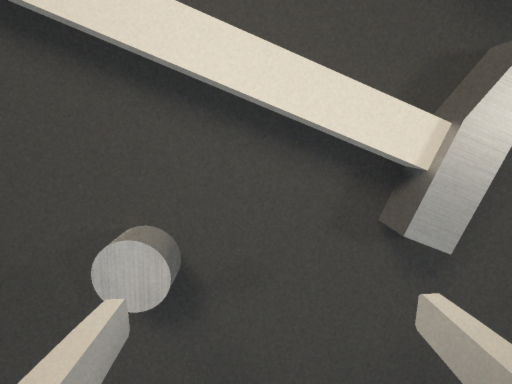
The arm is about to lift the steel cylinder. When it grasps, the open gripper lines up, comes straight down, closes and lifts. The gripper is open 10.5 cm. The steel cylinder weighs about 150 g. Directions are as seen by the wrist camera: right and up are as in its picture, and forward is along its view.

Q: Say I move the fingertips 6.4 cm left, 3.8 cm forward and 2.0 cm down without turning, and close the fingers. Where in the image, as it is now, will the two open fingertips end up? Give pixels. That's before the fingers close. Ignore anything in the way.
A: (32, 323) and (246, 318)

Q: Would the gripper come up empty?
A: Yes.
